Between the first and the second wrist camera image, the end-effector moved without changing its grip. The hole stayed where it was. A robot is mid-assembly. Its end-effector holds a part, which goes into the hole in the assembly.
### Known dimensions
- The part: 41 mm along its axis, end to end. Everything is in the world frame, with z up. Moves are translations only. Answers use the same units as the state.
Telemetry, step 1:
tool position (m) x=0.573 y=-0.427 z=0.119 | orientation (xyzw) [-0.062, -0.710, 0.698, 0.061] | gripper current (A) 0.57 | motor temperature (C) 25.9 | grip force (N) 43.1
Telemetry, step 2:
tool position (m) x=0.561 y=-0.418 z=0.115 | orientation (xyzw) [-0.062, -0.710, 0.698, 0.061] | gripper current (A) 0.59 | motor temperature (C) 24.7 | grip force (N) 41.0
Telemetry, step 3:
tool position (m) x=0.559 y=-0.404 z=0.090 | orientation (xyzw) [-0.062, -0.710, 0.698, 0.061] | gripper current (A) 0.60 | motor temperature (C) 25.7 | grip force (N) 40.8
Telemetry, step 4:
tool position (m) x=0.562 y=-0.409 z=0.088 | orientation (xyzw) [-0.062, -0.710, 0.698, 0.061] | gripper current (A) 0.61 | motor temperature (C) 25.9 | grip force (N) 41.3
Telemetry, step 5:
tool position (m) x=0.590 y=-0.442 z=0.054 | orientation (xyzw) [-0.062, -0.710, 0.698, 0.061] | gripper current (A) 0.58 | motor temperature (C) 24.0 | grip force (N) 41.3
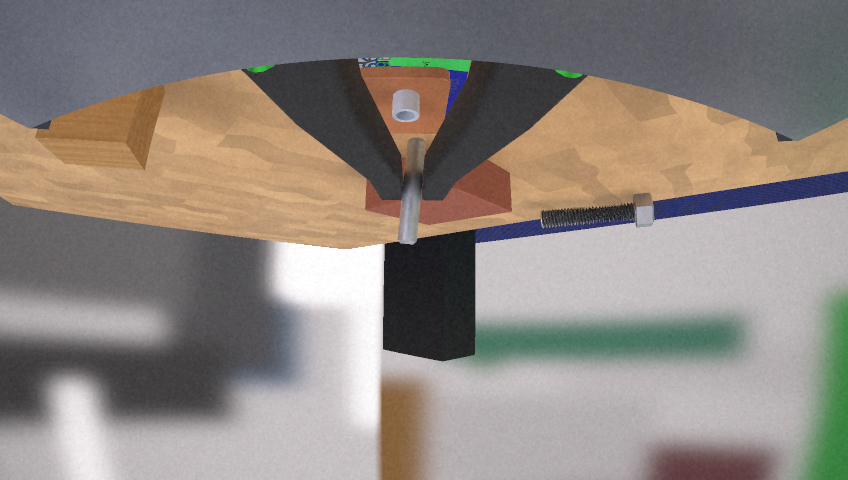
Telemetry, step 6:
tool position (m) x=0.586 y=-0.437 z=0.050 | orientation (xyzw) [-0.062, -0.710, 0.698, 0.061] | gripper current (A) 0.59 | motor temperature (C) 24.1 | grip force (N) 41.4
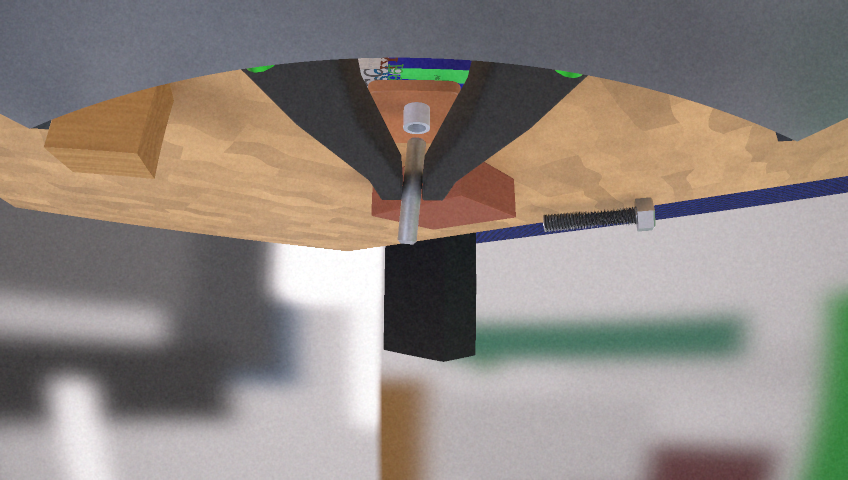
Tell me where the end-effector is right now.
x=0.586 y=-0.437 z=0.050

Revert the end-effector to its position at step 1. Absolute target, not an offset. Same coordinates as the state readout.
x=0.573 y=-0.427 z=0.119

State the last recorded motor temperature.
24.1 C

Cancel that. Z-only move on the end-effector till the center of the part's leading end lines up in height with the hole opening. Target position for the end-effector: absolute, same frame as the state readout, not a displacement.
x=0.586 y=-0.437 z=0.044
